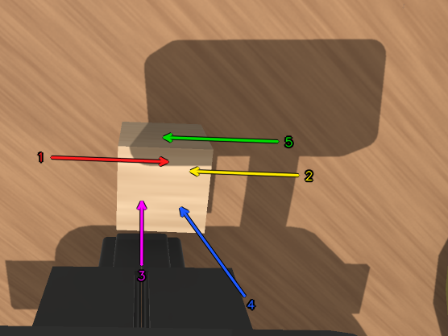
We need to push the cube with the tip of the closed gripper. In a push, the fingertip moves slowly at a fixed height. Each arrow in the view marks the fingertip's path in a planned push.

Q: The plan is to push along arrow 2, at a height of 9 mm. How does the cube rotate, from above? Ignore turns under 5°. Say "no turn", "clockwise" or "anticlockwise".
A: no turn
